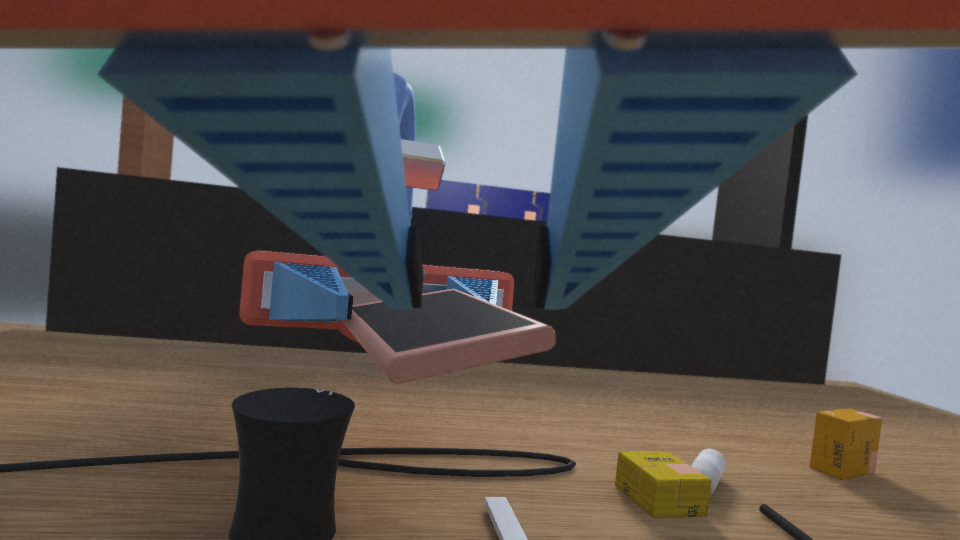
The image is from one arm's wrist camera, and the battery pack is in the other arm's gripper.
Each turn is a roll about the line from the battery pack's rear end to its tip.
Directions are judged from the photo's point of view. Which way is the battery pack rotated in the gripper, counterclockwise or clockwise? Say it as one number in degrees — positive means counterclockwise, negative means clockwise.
13

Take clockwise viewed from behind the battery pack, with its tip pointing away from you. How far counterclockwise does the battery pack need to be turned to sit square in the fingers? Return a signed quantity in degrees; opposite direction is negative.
13
